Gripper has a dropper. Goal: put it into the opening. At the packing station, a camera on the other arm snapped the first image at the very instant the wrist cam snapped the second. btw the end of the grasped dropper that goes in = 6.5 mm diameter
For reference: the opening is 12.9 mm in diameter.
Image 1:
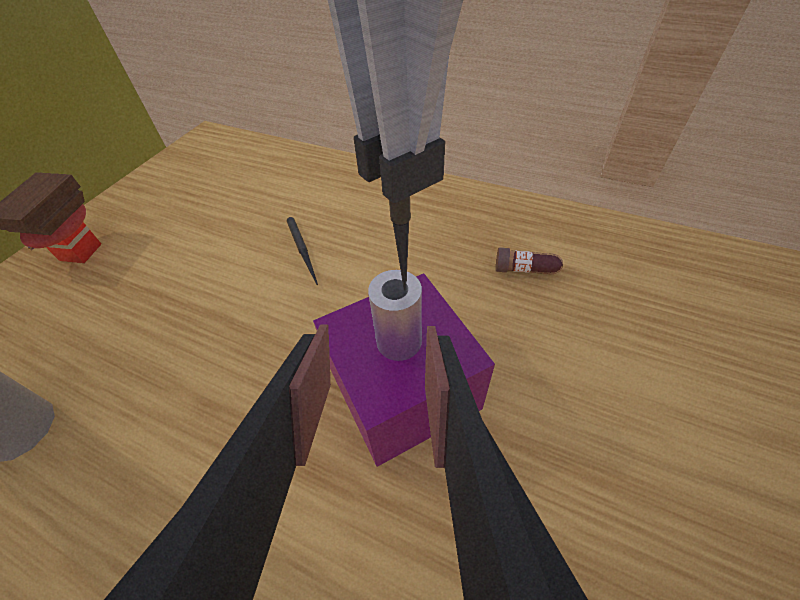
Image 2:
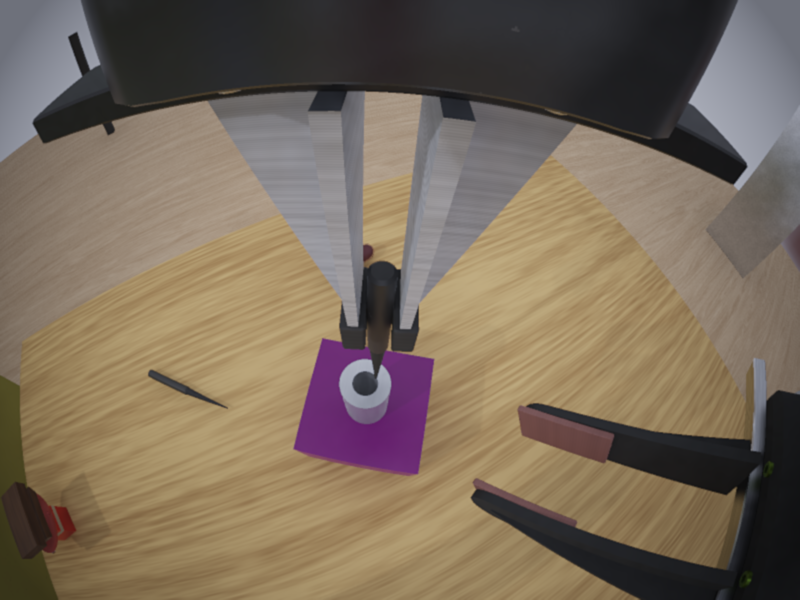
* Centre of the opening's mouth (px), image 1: [394, 289]
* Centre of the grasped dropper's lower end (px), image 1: [405, 289]
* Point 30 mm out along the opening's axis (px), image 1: [391, 242]
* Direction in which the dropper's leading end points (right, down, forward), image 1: [0.06, 0.62, 0.78]
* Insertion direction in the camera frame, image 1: [0.05, 0.63, 0.78]
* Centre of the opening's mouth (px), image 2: [365, 383]
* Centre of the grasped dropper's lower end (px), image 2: [375, 377]
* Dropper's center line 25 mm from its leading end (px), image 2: [376, 360]
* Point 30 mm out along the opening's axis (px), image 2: [364, 362]
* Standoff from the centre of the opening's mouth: 3 mm
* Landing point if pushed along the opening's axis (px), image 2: [375, 379]
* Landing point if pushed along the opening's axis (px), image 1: [405, 293]
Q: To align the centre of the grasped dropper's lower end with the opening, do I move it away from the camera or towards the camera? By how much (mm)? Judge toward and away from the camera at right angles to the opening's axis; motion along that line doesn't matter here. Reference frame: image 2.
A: 2 mm towards
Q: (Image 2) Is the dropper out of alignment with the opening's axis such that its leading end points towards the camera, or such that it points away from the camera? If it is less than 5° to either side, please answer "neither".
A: neither
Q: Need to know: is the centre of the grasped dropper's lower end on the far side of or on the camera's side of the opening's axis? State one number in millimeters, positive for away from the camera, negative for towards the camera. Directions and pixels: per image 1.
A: -3
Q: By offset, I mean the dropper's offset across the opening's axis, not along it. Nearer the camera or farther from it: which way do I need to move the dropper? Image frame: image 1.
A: Farther from it.
